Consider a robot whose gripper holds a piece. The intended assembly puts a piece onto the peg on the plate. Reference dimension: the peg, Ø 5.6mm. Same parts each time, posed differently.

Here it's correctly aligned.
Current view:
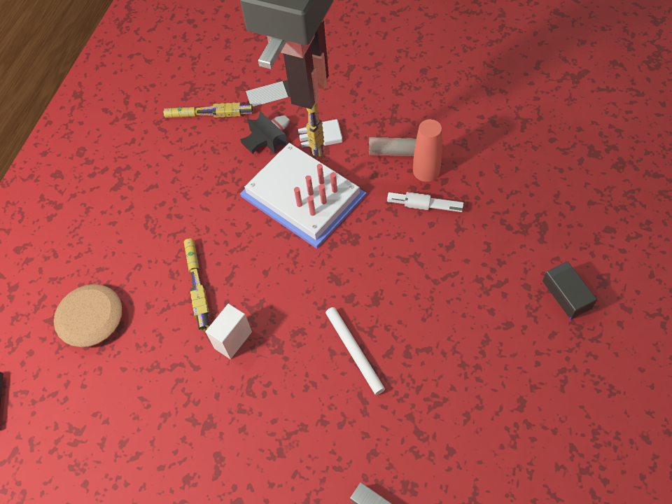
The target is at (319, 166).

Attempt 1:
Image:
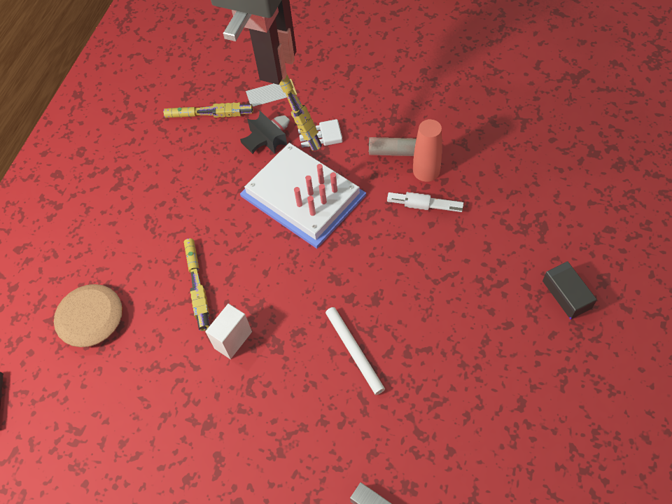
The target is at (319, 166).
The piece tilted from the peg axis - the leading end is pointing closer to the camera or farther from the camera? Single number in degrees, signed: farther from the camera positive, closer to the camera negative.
-26
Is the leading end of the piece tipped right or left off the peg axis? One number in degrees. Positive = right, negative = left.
17
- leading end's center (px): (317, 147)
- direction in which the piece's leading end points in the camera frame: [0.39, 0.74, 0.54]
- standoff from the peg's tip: 28.3 mm

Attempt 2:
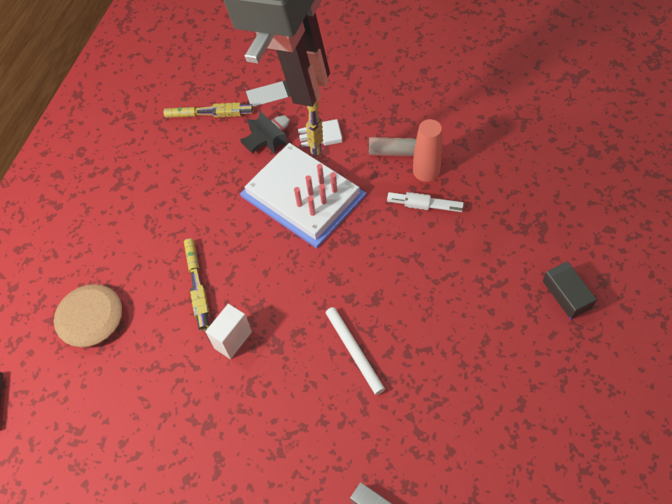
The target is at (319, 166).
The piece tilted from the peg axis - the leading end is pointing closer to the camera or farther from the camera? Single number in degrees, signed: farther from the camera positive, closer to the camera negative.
0
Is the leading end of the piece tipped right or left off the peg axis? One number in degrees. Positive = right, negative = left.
-2
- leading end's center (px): (316, 150)
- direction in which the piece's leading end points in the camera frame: [0.02, 0.49, 0.87]
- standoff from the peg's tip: 24.2 mm

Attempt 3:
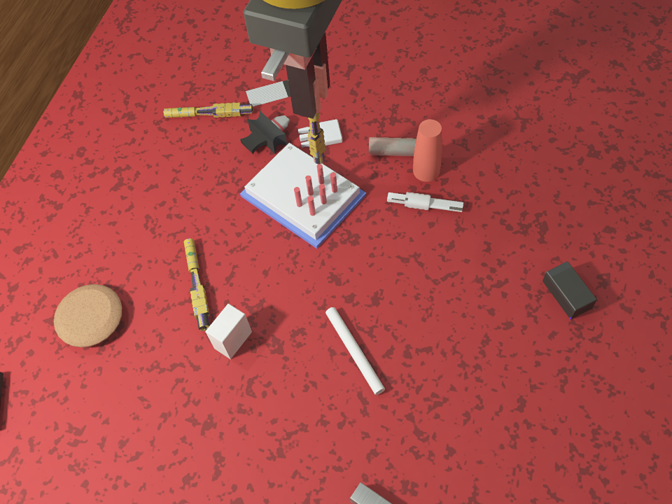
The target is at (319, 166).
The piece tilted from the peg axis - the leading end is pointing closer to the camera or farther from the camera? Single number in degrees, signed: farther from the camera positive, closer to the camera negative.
0
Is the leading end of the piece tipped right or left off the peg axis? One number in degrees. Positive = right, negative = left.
0
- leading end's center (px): (319, 159)
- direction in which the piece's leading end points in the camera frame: [0.06, 0.49, 0.87]
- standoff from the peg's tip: 11.9 mm

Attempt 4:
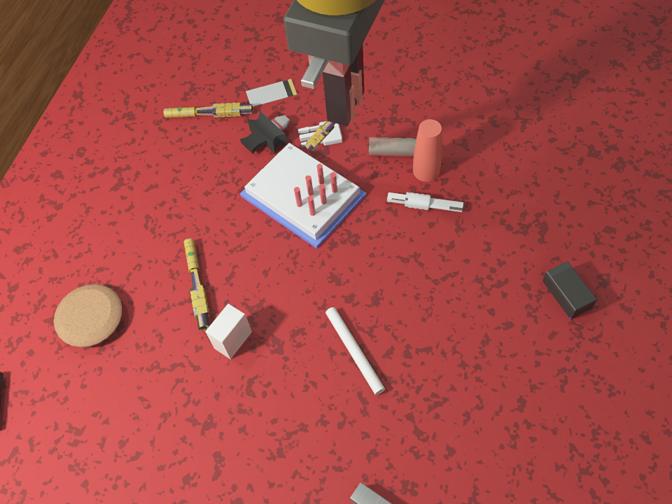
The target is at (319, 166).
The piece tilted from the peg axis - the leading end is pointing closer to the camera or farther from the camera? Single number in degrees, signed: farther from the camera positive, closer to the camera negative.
17
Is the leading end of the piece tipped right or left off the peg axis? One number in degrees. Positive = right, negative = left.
-23
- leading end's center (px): (310, 145)
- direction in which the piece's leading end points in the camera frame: [-0.38, 0.25, 0.89]
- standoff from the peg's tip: 26.6 mm

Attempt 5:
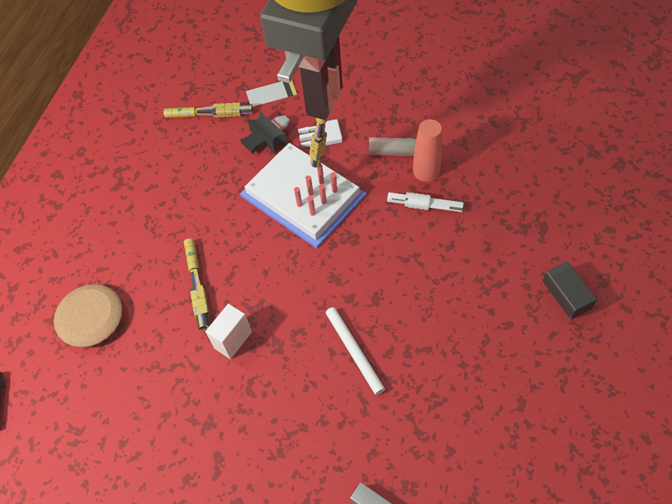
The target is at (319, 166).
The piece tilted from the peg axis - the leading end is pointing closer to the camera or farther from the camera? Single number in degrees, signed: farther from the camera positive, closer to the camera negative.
-1
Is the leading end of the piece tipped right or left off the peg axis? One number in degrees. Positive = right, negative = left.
-10
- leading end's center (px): (315, 163)
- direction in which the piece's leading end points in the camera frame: [-0.11, 0.52, 0.84]
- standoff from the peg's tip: 4.2 mm

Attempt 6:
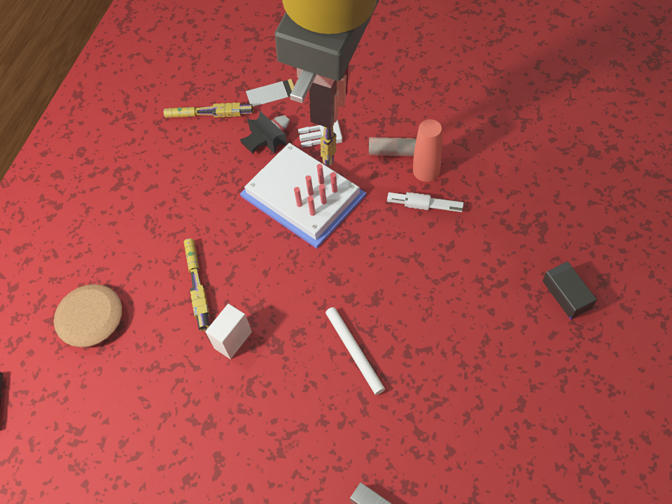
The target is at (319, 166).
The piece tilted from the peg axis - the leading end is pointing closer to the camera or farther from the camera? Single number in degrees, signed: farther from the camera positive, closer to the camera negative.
6
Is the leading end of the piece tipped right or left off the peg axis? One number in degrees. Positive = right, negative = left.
-3
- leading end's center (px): (328, 160)
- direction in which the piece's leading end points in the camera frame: [-0.01, 0.41, 0.91]
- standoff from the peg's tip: 11.8 mm

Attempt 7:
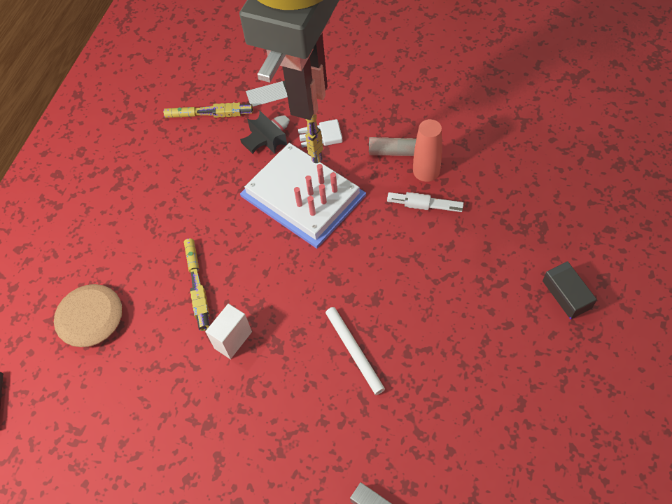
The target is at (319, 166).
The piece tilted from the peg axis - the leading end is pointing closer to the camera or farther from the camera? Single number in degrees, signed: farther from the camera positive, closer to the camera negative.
2
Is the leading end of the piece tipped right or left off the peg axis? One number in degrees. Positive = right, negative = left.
0
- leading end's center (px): (316, 159)
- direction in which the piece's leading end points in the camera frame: [0.06, 0.47, 0.88]
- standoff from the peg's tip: 12.5 mm
